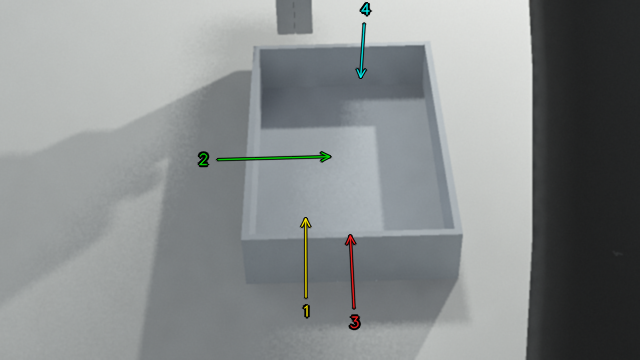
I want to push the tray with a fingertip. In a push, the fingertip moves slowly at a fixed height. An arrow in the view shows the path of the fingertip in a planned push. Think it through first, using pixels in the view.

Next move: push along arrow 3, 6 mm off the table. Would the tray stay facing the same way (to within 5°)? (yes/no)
Center of mass: (346, 159)
Path: (353, 308) to (350, 235)
The line of the push goes through the center of mass.
That leaves almost no lever to turn it.
Answer: yes
